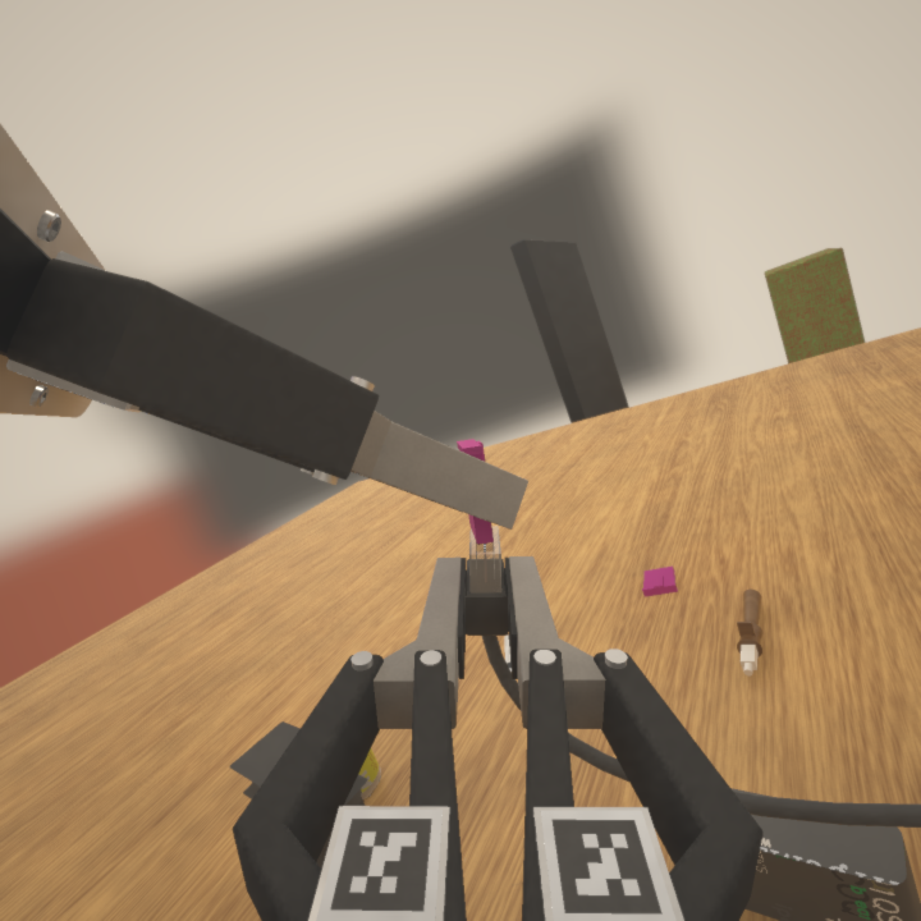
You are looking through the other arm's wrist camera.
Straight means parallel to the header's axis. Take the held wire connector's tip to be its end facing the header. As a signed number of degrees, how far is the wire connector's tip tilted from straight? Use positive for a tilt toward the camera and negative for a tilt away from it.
+4°
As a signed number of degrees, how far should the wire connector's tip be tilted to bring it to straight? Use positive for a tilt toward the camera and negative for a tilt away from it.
-4°
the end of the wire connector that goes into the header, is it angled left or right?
right
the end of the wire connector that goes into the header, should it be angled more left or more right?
left
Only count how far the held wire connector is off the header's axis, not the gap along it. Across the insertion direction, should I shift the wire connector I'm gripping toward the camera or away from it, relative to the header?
I should shift it away from the camera.
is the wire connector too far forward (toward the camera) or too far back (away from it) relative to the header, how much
too far forward, 6.9 mm
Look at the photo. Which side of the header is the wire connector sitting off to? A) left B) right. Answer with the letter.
A
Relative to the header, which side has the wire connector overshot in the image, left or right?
Left
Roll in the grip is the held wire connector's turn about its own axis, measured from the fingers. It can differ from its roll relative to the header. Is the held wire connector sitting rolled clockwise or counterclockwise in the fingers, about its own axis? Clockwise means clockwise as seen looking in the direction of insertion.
Clockwise
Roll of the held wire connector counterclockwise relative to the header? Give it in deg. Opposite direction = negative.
7
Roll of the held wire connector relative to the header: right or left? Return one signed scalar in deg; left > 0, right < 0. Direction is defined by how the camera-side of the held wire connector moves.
-7
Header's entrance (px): (484, 539)
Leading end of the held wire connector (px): (481, 534)
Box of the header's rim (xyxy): [475, 527, 494, 552]
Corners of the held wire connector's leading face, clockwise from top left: (470, 527), (485, 524), (494, 542), (477, 545)
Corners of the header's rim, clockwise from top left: (476, 528), (492, 527), (494, 551), (475, 552)
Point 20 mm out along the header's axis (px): (483, 473)
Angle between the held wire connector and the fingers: 59 deg
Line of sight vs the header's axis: 69 deg
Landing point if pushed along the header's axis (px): (481, 548)
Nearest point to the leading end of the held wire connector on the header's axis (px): (484, 526)
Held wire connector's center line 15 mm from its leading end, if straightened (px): (480, 482)
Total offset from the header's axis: 7.0 mm
